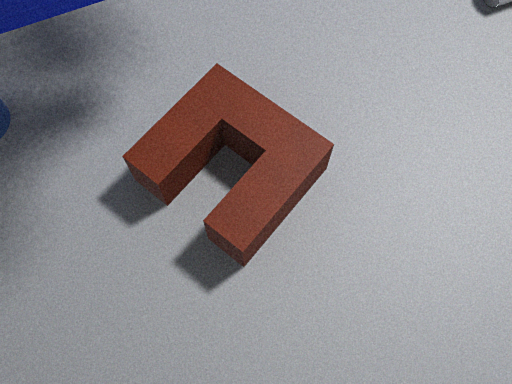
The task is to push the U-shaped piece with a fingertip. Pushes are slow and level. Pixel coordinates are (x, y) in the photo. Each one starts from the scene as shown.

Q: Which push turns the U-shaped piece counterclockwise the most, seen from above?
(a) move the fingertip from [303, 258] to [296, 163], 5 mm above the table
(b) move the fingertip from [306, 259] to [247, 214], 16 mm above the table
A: (a)
